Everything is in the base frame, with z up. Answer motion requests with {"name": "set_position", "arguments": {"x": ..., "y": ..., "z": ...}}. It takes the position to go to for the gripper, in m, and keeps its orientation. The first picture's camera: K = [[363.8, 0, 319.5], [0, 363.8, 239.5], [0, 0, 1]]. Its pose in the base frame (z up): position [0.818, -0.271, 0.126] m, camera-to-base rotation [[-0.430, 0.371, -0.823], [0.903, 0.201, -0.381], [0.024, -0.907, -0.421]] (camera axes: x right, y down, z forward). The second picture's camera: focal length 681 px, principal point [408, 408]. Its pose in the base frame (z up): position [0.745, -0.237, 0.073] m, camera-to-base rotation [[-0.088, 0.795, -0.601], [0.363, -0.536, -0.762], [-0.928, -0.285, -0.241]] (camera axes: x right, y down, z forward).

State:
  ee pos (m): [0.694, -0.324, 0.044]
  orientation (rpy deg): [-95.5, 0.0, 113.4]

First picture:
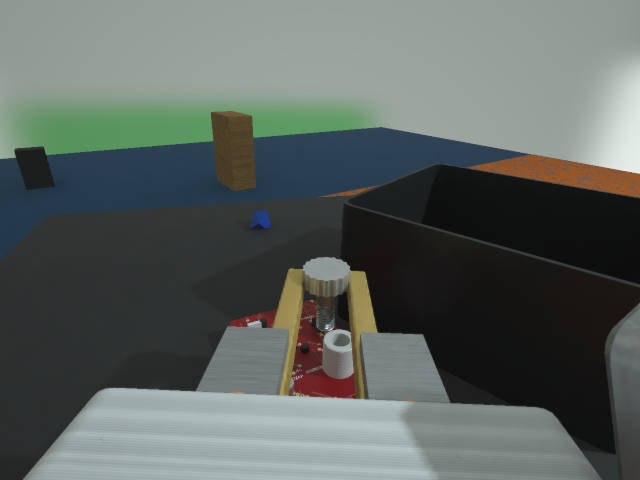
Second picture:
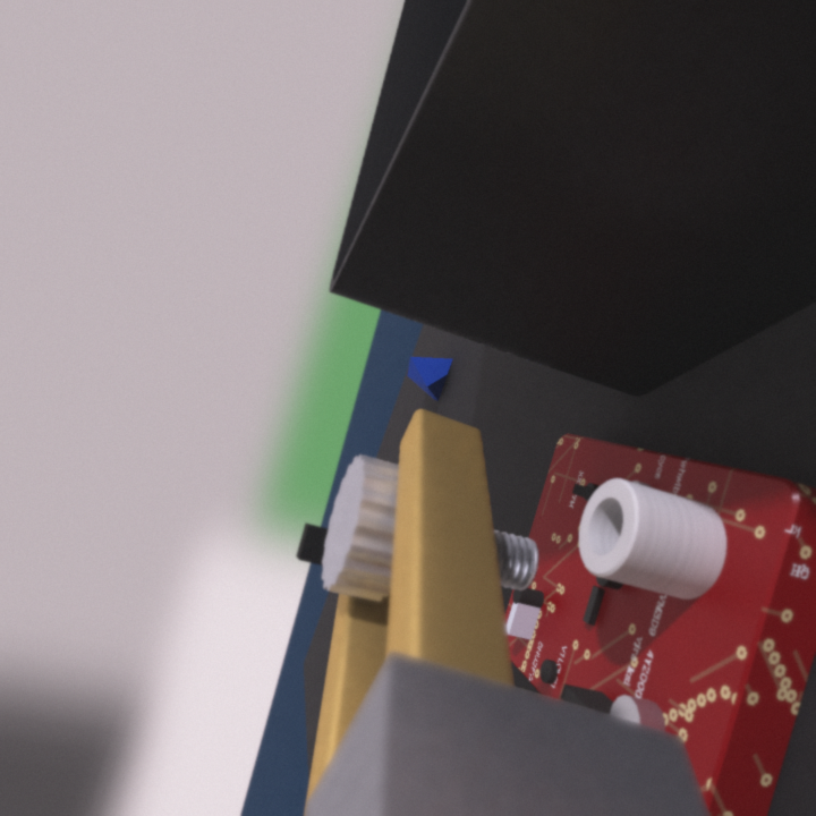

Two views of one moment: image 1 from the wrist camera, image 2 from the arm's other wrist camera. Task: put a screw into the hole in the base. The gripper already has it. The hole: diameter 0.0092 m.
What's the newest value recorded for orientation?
[-95.5, 0.0, 113.4]

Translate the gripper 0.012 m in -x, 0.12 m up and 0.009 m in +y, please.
{"name": "set_position", "arguments": {"x": 0.682, "y": -0.315, "z": 0.164}}

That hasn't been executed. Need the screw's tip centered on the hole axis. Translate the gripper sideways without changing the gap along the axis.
{"name": "set_position", "arguments": {"x": 0.686, "y": -0.320, "z": 0.044}}
